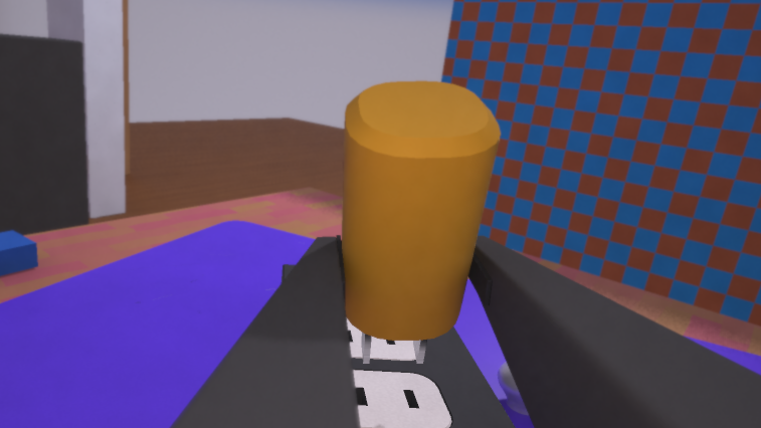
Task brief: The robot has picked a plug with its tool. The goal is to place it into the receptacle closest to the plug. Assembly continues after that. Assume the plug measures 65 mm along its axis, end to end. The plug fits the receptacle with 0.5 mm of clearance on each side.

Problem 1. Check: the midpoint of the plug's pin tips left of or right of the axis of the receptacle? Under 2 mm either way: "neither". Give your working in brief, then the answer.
Tip at x=391, y=353, receptacle at x=386, y=397
Gap along the axis ≈ 12.2 mm
Pushed straight in, it lands at x=384, y=396
Its miss has a component of 1.2 px left
Scale that way ≈ 4.1 px/mm
Offset = 1.2 / 4.1 = 0.3 mm
=> neither
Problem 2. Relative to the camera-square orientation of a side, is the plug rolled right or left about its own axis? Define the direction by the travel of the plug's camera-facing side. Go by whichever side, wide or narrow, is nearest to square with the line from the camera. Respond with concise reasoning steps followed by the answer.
Across its tip, its midline runs from x=362, y=353 to x=420, y=353
Square to the camera, that would run from x=362, y=349 to x=421, y=358
So it's rolled about 12° right
=> Right
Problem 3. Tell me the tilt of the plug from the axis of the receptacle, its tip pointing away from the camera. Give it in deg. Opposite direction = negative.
22
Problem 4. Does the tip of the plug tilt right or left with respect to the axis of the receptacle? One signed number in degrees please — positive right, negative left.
1
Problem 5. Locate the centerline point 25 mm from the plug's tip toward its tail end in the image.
x=400, y=279
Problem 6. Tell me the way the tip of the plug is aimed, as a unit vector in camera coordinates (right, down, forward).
[0.02, 0.79, 0.62]
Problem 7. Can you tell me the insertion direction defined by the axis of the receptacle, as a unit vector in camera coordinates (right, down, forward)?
[-0.09, 0.95, 0.30]
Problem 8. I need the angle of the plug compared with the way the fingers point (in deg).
74
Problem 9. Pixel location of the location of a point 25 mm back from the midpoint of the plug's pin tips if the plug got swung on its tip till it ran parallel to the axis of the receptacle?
x=406, y=257
